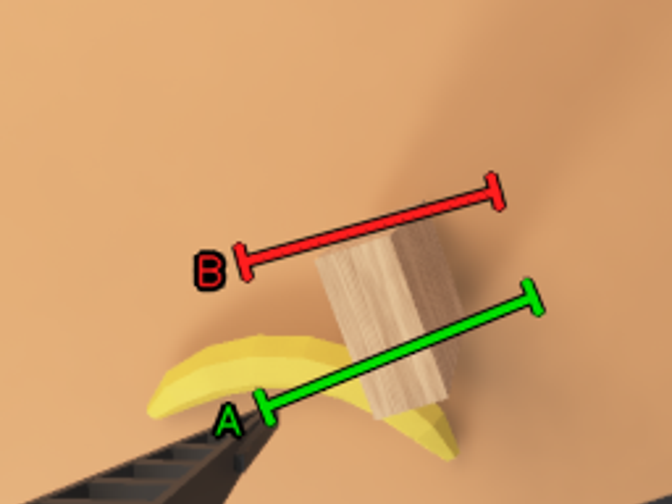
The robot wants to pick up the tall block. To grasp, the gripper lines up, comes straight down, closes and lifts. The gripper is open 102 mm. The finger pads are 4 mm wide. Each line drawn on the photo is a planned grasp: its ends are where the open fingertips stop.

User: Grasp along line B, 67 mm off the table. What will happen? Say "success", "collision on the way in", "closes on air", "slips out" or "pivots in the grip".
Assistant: success
